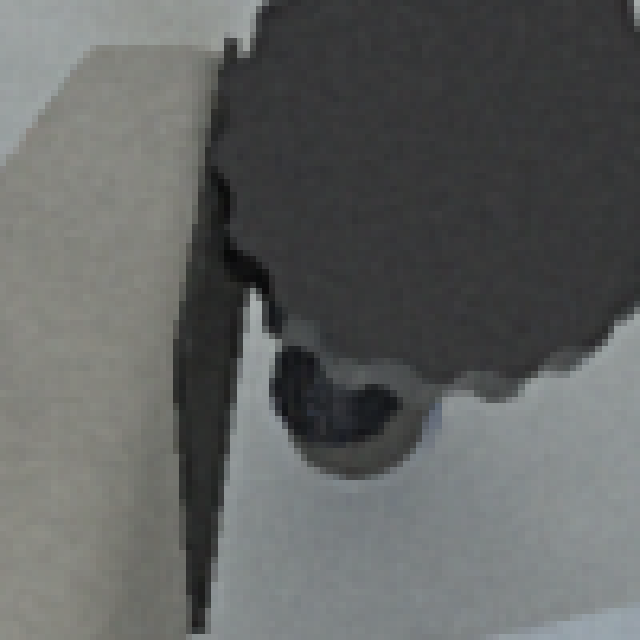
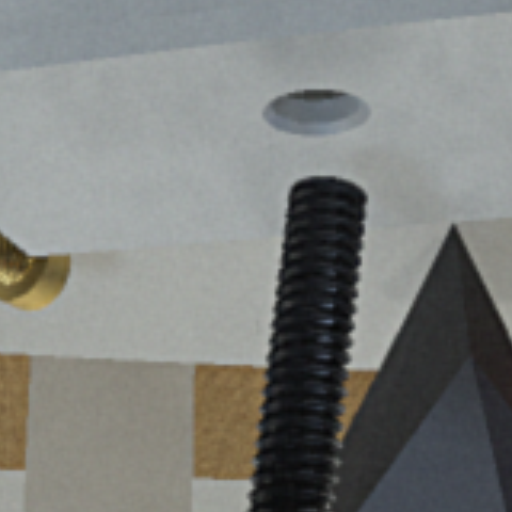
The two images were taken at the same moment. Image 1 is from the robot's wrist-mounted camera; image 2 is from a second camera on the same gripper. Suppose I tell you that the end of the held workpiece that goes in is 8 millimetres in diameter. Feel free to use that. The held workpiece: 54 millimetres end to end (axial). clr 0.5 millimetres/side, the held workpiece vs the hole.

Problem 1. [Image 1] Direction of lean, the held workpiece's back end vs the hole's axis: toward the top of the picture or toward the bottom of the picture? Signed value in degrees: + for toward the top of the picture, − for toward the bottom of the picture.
-5
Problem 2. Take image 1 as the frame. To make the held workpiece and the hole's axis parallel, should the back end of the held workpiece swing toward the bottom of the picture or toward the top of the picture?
up
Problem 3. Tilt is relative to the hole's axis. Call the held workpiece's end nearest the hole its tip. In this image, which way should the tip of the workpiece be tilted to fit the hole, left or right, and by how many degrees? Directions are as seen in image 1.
Right, 7 degrees
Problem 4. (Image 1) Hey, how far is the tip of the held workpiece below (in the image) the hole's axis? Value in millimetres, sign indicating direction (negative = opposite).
+0.9
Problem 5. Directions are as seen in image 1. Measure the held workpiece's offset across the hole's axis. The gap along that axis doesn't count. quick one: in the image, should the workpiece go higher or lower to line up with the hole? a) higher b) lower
a
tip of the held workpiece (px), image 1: x=334, y=386
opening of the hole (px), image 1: x=355, y=408
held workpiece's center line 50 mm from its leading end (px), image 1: x=444, y=175
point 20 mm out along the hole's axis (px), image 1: x=344, y=320
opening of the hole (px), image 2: x=316, y=113
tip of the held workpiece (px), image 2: x=328, y=192
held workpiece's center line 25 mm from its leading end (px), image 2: x=298, y=441
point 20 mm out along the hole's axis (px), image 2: x=320, y=304
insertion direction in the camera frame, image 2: [0.01, -0.93, 0.37]
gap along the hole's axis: 8.9 mm
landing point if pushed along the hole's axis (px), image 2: x=326, y=109
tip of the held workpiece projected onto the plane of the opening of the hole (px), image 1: x=340, y=422
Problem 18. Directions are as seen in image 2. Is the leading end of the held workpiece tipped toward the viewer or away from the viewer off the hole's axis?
away
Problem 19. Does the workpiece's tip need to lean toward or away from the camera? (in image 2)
It needs to lean toward the camera.
